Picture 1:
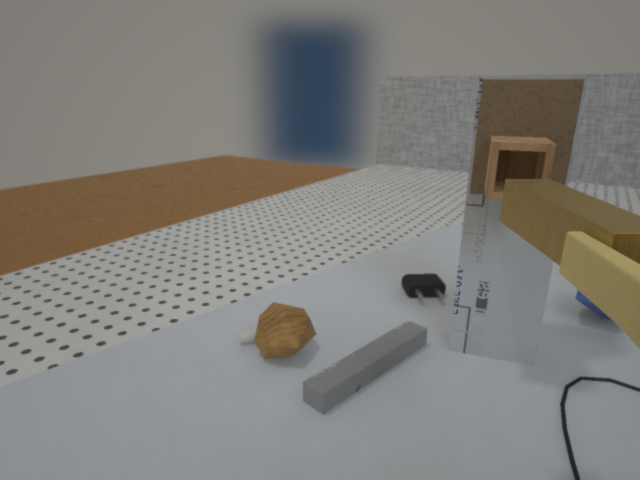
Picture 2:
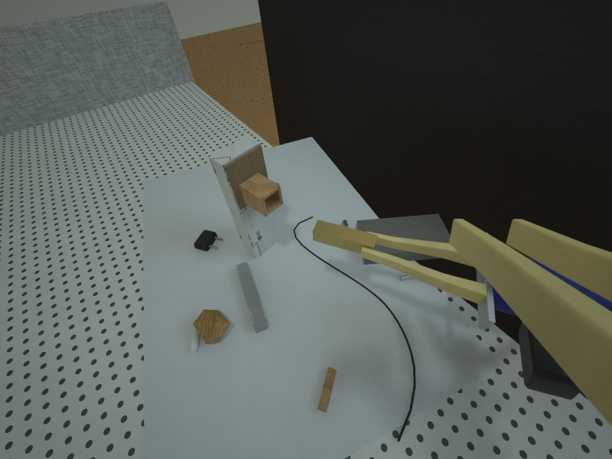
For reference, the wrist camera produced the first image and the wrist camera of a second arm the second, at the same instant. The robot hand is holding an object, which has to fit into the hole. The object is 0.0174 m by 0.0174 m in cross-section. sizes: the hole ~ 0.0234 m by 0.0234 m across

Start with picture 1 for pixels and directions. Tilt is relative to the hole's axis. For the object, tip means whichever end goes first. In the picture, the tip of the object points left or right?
left

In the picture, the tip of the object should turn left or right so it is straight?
right

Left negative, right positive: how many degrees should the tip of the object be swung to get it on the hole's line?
20°

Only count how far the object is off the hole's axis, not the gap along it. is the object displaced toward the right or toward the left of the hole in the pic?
toward the left

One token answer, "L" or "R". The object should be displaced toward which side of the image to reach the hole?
R

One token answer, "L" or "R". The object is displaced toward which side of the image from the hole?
L
